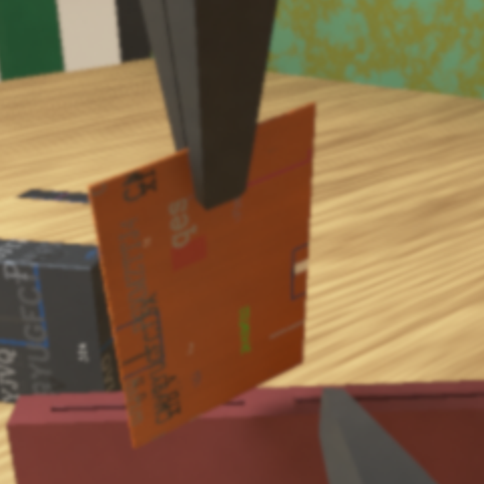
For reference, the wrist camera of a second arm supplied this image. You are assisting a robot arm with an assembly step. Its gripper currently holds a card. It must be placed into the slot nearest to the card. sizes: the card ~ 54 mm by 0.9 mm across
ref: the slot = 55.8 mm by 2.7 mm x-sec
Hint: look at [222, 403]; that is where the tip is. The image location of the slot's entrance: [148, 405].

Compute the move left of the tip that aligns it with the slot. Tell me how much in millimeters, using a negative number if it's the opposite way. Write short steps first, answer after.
Tip at [222, 403], slot at [148, 405]
Gap along the axis ≈ 5.8 mm
Pushed straight in, it lands at [223, 422]
Its miss has a component of 73.3 px right
Scale that way ≈ 3.54 px/mm
Offset = 73.3 / 3.54 = 20.7 mm
Final answer: 20.7

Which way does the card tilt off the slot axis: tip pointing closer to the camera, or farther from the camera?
Farther

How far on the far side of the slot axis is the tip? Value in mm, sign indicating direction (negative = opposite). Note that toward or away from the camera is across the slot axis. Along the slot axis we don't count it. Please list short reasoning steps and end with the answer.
Tip at [222, 403], slot at [148, 405]
Gap along the axis ≈ 5.8 mm
Pushed straight in, it lands at [223, 422]
Its miss has a component of 23.5 px closer to the camera
Scale that way ≈ 1.85 px/mm
Offset = 23.5 / 1.85 = 12.7 mm
Final answer: -12.7

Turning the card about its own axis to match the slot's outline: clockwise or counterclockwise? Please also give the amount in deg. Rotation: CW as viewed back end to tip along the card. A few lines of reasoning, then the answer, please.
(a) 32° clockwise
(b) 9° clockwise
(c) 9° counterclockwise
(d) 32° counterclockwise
Across its tip, its midline runs from [138, 446] to [298, 364]
Matched to the slot, that would run from [128, 405] to [315, 402]
So it's rolled about 32° counterclockwise
Final answer: a
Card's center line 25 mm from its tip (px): [218, 342]
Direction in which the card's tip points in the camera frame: [0.03, 0.73, 0.68]
